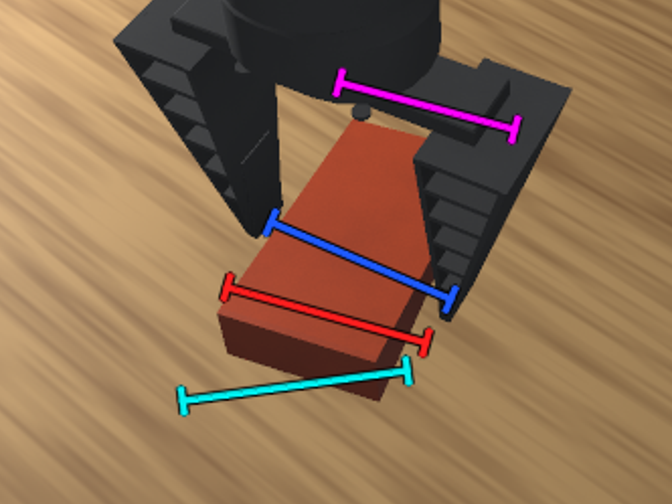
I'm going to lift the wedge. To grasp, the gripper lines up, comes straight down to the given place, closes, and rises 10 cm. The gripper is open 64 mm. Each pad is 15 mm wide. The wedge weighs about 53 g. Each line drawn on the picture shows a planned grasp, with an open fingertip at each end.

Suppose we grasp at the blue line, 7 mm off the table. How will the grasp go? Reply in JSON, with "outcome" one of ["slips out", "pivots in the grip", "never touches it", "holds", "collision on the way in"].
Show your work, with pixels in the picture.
Open fingertips: (270, 222) and (450, 299)
Way in: clear.
The fingers overlap it by 9 mm from their tips.
Width at the pads: 50 mm
Once gripped, the pads press on it about 5° from head-on.
Weight: about 53 g
Center of mass: (348, 266), 4 mm horizontally from the middle of where it's gripped
The pads can hold that.
Answer: {"outcome": "holds"}
